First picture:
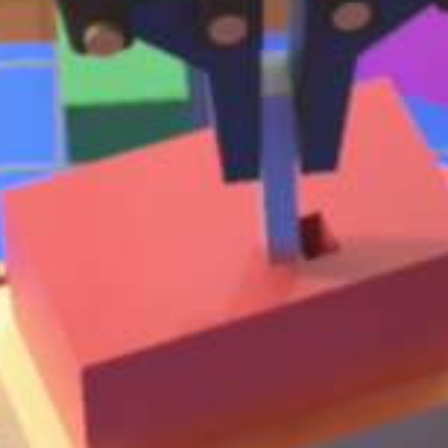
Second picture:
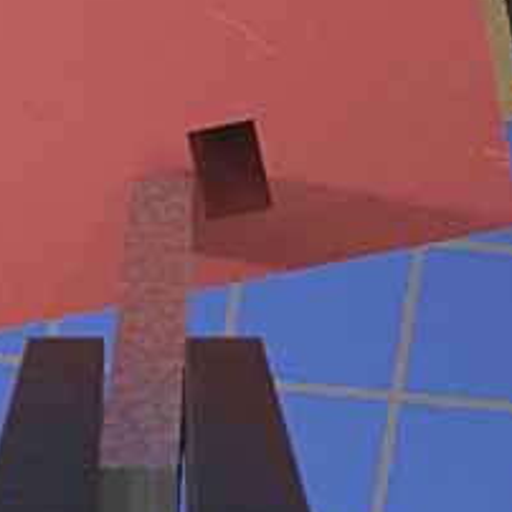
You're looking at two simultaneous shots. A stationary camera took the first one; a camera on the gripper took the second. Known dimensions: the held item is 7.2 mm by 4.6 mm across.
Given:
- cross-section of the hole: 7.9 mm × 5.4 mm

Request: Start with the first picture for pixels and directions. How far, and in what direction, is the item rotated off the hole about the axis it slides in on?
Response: 13 degrees clockwise
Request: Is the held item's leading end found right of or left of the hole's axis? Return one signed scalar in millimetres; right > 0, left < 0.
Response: -4.7
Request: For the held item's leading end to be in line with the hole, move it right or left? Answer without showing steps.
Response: Right
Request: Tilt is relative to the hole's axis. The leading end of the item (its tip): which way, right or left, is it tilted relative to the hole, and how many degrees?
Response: Right, 3°
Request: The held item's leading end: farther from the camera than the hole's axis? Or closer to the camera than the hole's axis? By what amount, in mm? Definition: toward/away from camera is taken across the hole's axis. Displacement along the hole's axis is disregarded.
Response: 3.7 mm closer
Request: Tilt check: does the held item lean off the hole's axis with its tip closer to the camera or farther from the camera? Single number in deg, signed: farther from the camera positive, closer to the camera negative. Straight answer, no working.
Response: 1
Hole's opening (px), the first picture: [313, 236]
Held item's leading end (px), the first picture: [279, 243]
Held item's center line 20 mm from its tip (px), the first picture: [274, 148]
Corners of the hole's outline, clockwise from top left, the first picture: [285, 221], [320, 210], [341, 250], [306, 261]
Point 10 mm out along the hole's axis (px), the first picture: [315, 188]
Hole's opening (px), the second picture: [230, 170]
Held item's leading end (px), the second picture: [163, 217]
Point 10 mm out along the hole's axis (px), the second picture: [237, 235]
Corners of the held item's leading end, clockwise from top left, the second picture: [134, 175], [193, 177], [192, 259], [134, 257]
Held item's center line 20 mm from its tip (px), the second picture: [150, 372]
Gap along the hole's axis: 2.5 mm
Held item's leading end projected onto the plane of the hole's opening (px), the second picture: [163, 201]
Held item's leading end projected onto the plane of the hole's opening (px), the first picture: [279, 255]
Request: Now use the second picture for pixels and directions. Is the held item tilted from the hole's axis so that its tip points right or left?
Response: Right
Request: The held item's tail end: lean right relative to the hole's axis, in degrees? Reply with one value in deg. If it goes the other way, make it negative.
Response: -3
